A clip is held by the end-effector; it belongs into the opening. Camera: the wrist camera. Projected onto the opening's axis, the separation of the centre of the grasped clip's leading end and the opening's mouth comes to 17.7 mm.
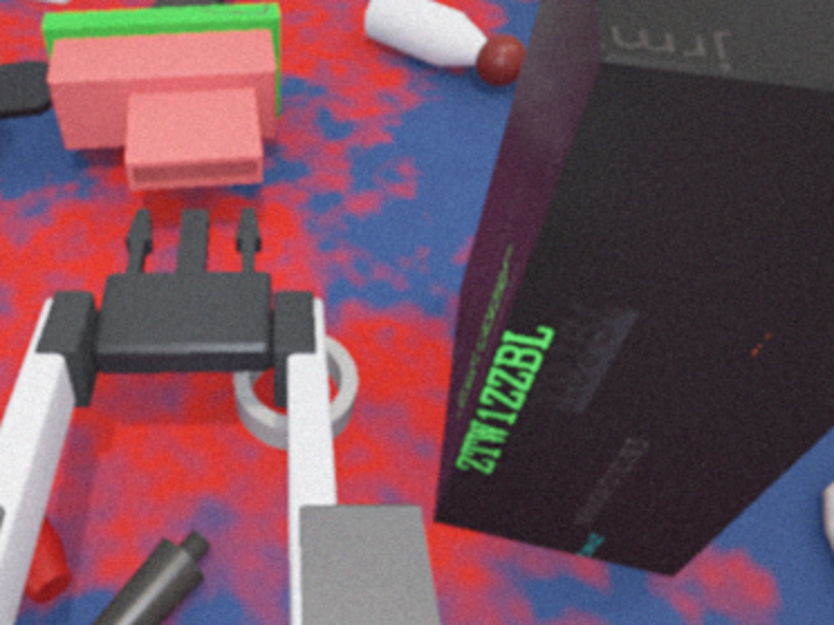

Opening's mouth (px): (195, 173)
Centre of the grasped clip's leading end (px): (196, 216)
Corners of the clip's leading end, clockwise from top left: (136, 208), (255, 207), (255, 224), (139, 225)
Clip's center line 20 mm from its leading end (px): (190, 281)
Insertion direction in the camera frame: [-0.09, -0.75, 0.66]
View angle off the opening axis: 40°
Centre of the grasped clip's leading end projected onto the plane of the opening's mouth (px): (194, 164)
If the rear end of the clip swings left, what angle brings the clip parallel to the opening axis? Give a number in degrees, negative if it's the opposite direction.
-5
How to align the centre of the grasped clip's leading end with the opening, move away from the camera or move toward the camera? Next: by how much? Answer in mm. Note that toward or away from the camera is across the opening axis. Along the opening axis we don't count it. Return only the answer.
3 mm away
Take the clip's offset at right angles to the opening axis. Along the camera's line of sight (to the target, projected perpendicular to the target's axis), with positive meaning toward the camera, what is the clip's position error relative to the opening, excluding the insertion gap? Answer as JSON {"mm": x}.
{"mm": 3}
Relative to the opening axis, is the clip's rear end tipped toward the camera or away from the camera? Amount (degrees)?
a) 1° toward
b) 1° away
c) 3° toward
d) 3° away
c
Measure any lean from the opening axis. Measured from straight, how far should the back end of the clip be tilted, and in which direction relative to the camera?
3°, away from the camera
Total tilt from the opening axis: 6°
